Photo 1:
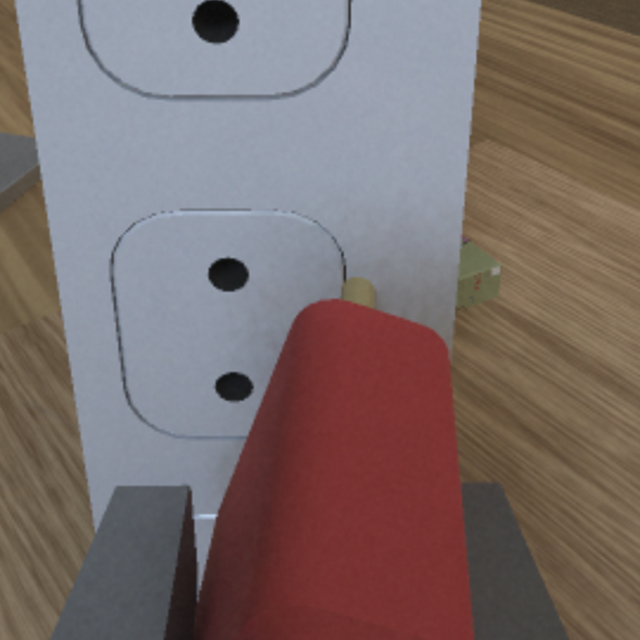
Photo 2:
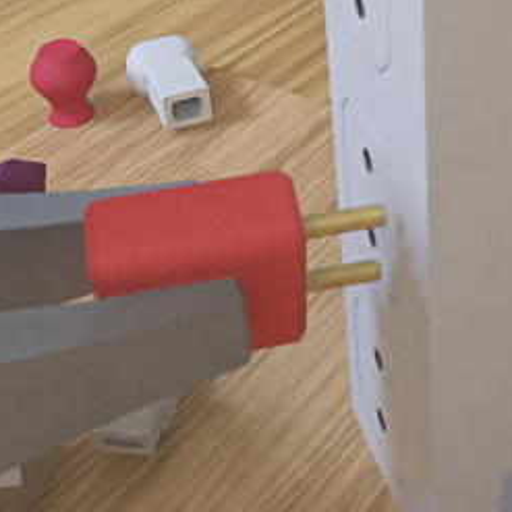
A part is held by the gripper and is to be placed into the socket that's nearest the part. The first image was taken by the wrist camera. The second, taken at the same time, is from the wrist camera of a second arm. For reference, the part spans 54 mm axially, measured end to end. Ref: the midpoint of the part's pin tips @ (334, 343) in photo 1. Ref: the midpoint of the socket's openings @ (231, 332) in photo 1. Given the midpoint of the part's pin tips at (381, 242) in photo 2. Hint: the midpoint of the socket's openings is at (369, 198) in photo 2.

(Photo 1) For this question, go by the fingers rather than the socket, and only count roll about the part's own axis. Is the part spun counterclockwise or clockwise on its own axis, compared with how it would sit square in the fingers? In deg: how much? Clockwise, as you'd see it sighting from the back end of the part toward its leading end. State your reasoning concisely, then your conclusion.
Across its leading end, its midline runs from (320, 339) to (349, 348)
Square in the fingers, that would run from (319, 342) to (350, 344)
So it's rolled about 18° clockwise
So: Clockwise, 18 degrees

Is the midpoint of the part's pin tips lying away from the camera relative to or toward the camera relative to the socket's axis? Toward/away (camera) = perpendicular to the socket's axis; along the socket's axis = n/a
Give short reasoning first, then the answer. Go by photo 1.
Photo 1: leading end at (334, 343), socket at (231, 332)
Photo 2: leading end at (381, 242), socket at (369, 198)
Let g be the gap along the axis, d the offset away from photo 1's camera, and s the offset to the right in photo 1
s ≈ 14.0 mm
In photo 1 it looks 0.0 mm out along the axis: 0.63 g + 0.77 d - 0.07 s = 0.0
In photo 2 it looks -0.1 mm out along the axis: 0.97 g + 0.17 d - 0.19 s = -0.1
Solving: g = 2.8 mm, d = -1.0 mm
So: Toward

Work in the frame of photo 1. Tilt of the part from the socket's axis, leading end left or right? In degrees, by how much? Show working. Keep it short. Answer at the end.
Leading end at (334, 343)
30 mm back along its center line: (316, 535)
If it were straight, that would be at (344, 537)
The difference has a component of 27.8 px left
At about 9.82 px/mm, that's 27.8 / 9.82 = 2.8 mm
Its back end leans asin(2.8 / 30) = 5° that way, so its leading end points right
So: Right, 5 degrees

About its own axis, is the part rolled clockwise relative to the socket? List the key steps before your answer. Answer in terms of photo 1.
Across its leading end, its midline runs from (320, 339) to (349, 348)
Matched to the socket, that would run from (319, 342) to (350, 344)
So it's rolled about 18° clockwise
So: Yes
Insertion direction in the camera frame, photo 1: [-0.01, -0.42, 0.91]
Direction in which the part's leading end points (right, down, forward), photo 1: [0.08, -0.41, 0.91]
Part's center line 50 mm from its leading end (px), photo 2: (122, 288)
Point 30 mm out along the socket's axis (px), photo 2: (227, 232)
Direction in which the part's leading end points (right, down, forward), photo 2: [0.98, -0.15, 0.08]
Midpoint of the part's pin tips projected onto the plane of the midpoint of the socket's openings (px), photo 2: (395, 239)
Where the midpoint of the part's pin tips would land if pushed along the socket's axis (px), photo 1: (334, 330)

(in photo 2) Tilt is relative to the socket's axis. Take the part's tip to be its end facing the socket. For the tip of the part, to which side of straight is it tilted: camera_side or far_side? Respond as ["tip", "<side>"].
["tip", "camera_side"]

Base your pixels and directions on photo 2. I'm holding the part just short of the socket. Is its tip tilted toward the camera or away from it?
Toward the camera.
